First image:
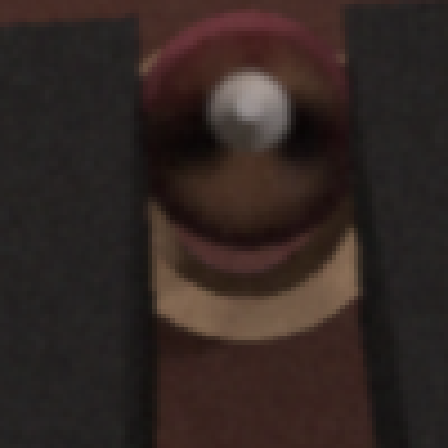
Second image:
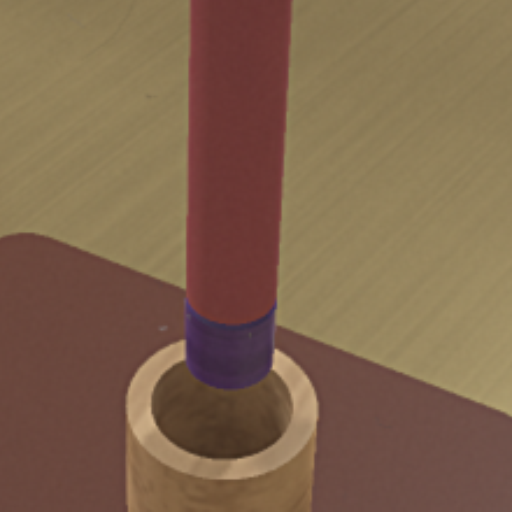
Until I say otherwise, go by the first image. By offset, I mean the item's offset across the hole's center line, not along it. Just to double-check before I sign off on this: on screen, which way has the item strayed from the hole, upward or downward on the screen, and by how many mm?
Downward, 2 mm
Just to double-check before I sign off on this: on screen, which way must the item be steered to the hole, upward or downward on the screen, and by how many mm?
Upward, 2 mm
